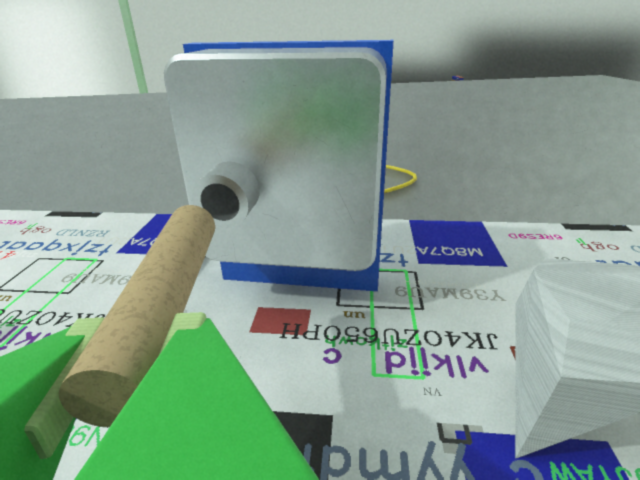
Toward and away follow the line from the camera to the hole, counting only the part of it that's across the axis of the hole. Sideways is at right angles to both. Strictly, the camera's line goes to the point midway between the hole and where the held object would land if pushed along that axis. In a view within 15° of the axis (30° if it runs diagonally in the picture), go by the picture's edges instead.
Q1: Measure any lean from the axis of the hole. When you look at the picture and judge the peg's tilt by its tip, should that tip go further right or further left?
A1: The tip should go further right.
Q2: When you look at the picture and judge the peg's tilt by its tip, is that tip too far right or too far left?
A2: The tip is too far left.
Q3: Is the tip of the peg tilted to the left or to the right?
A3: The tip is tilted to the left.
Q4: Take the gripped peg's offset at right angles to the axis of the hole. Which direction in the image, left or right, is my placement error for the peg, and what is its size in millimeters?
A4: Left, 1.4 mm
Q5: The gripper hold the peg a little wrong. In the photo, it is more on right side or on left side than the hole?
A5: Left side
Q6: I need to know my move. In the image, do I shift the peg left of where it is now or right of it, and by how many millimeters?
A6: Right of it, 1.4 mm
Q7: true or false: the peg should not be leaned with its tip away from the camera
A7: true
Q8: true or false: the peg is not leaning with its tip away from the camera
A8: false
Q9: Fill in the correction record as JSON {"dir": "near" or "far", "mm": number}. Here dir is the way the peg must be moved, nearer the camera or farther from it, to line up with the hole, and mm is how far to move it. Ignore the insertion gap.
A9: {"dir": "near", "mm": 3.2}
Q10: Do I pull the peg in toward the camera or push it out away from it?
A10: Pull it in toward the camera, 3.2 mm.
